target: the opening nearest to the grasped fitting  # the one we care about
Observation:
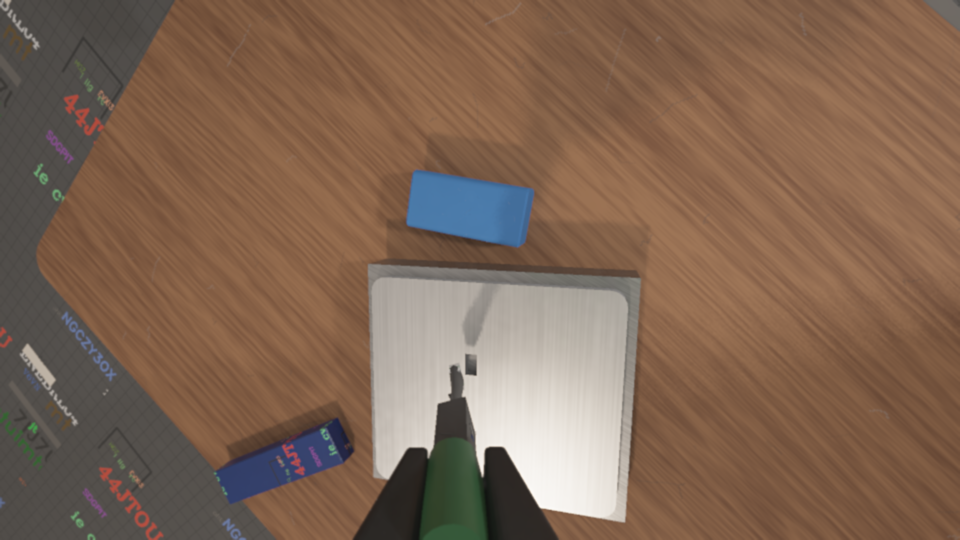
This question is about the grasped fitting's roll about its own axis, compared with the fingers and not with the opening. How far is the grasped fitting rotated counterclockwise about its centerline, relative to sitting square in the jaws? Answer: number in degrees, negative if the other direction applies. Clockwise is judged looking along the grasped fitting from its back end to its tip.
15
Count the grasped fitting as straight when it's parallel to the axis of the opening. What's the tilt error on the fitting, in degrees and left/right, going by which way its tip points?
17° left
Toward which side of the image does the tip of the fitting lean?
Left
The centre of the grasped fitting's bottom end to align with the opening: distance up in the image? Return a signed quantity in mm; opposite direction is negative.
-0.9
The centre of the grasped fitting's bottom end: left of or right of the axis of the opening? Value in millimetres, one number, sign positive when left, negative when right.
2.6
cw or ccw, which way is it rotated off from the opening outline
ccw
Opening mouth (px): [470, 364]
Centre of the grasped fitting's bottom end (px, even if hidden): [456, 373]
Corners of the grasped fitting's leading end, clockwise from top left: [449, 365], [459, 362], [464, 380], [454, 383]
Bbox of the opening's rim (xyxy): [464, 353, 477, 376]
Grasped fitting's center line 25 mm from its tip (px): [456, 399]
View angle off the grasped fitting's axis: 22 degrees
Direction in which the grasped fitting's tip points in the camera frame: [-0.03, -0.15, 0.99]
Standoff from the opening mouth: 12.8 mm
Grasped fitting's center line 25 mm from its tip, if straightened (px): [436, 398]
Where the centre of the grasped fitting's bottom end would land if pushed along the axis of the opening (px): [465, 362]
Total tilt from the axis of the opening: 17 degrees
